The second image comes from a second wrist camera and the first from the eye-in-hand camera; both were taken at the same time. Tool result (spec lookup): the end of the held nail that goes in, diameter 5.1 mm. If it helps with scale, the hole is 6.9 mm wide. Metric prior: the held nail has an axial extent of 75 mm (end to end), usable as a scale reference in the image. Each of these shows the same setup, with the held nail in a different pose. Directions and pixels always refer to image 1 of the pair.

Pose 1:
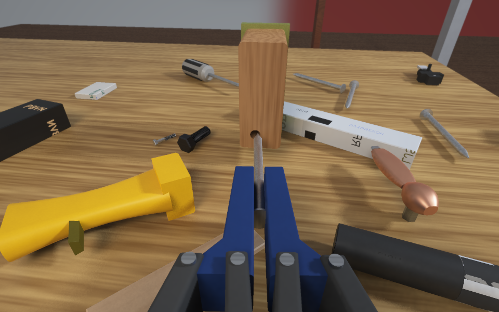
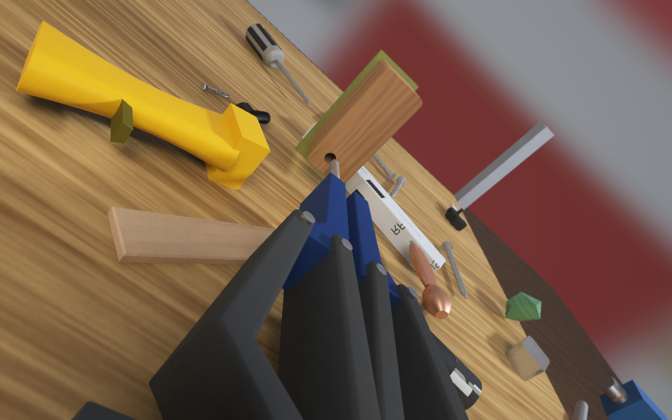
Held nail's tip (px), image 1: (257, 133)
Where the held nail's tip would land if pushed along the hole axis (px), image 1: (257, 132)

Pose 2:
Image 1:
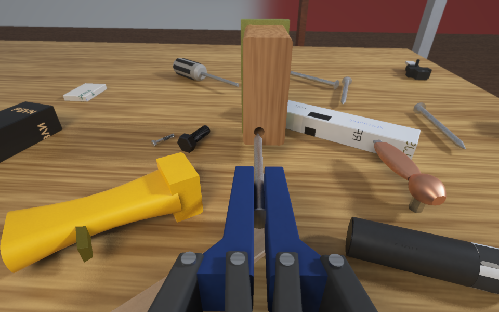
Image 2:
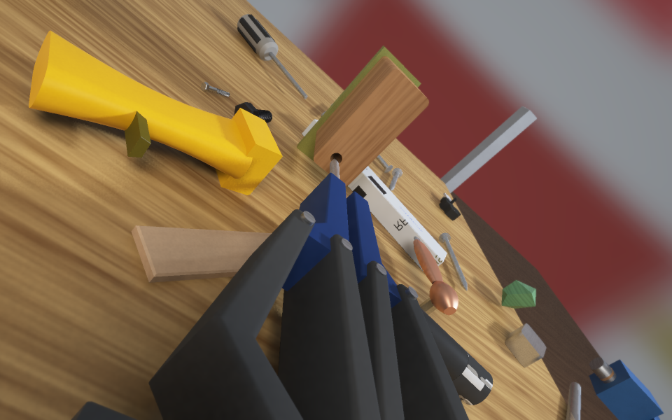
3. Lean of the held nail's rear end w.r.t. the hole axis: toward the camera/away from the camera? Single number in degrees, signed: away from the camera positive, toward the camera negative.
0
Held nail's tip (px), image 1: (257, 133)
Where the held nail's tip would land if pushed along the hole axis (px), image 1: (257, 132)
